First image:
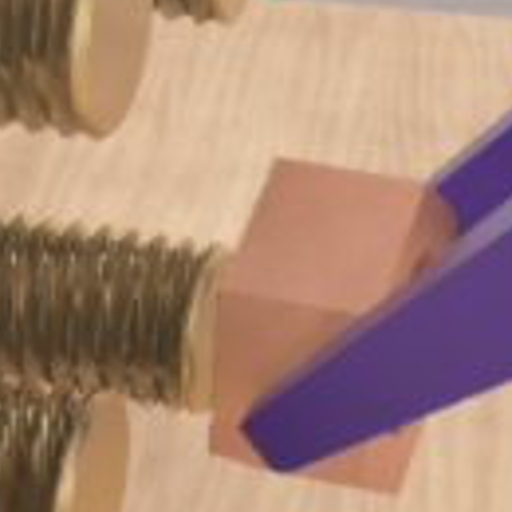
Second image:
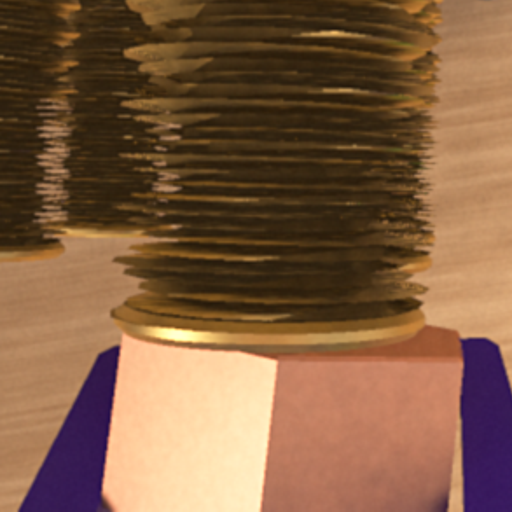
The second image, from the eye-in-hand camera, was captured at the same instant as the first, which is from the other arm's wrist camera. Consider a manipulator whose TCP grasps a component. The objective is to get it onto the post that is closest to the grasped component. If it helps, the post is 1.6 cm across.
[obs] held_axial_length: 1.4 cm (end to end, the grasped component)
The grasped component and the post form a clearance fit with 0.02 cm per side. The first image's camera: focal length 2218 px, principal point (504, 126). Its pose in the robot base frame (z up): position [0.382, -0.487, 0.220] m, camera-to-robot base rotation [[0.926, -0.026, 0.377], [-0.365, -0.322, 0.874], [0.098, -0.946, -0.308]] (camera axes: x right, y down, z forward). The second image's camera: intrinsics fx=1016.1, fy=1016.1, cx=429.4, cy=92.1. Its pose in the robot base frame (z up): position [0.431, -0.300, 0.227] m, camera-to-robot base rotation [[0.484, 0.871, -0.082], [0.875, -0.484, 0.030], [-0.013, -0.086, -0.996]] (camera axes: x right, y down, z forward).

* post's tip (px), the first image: (218, 331)
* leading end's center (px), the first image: (263, 315)
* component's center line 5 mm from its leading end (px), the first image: (318, 325)
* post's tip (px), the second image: (343, 267)
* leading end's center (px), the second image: (306, 326)
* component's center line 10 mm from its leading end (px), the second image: (292, 450)
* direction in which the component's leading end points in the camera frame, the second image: [0.10, -0.99, 0.09]
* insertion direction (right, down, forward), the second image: [0.03, -1.00, 0.09]
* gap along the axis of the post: 4.6 mm
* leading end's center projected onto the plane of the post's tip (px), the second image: (308, 269)
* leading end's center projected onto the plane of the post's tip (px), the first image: (212, 307)
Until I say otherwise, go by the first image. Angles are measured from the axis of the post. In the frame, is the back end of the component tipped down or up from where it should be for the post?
down
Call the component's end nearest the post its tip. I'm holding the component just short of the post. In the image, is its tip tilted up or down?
Up
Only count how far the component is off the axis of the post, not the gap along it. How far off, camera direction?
3.6 mm too close to the camera.
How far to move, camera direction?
3.6 mm away from the camera.
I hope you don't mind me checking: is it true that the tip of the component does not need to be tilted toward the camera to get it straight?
No
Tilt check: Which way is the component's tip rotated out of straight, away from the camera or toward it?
The tip is rotated 4° away from the camera.
